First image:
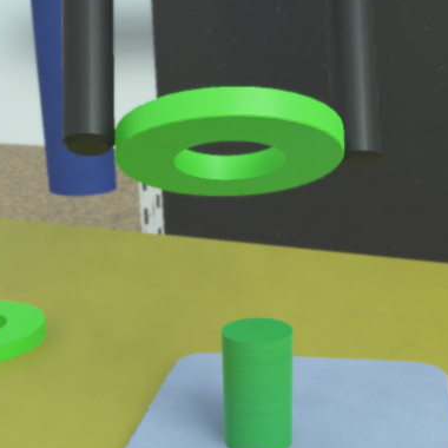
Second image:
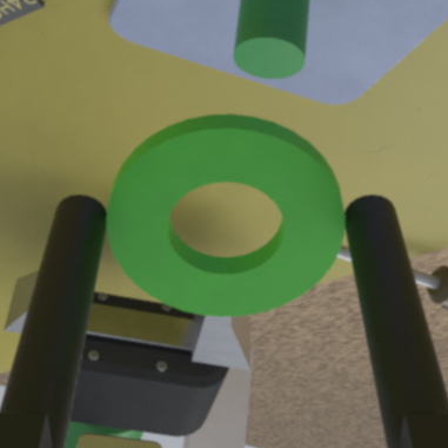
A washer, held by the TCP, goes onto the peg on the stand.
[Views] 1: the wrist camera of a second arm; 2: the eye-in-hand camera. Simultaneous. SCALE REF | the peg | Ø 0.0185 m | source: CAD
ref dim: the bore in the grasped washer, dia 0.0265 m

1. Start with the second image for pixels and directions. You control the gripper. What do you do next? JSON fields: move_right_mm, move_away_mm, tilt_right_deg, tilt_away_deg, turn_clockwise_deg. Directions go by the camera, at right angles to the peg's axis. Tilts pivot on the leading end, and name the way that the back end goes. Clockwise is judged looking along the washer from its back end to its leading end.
{"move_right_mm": 6.3, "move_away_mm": -0.6, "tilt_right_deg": -5, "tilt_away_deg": 29, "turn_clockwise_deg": 0}
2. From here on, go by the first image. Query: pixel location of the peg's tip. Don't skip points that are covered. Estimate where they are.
[257, 329]
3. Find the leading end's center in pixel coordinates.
[229, 161]
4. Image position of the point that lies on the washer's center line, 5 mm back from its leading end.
[229, 141]
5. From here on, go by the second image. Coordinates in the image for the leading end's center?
[225, 213]
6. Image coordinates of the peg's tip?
[269, 59]
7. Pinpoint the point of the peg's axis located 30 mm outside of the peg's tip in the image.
[258, 163]
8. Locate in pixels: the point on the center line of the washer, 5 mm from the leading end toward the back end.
[225, 226]
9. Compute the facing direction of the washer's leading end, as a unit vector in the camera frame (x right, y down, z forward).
[0.00, -0.55, 0.84]
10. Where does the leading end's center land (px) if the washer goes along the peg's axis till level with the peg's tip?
[244, 57]
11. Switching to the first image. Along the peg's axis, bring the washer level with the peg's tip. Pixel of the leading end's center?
[233, 332]
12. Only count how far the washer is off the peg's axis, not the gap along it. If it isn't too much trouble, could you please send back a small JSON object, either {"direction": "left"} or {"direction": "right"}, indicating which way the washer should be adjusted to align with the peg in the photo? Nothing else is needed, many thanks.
{"direction": "right"}
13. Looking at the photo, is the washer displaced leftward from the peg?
Yes
